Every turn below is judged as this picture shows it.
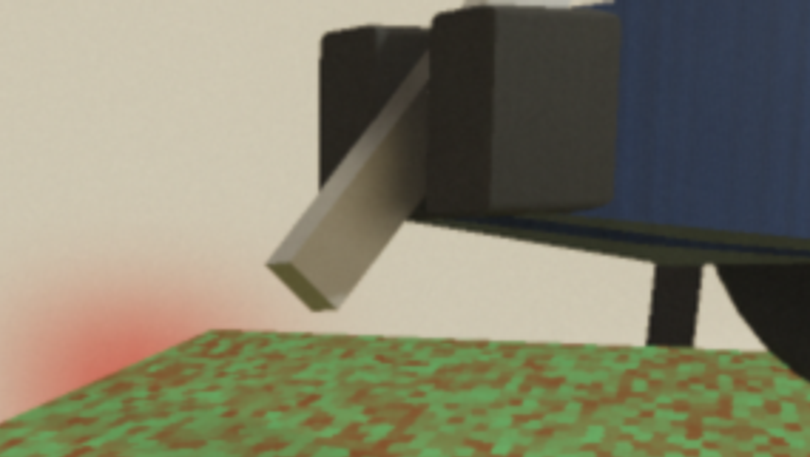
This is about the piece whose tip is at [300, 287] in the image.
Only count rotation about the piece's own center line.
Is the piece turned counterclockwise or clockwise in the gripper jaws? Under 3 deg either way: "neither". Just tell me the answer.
Counterclockwise
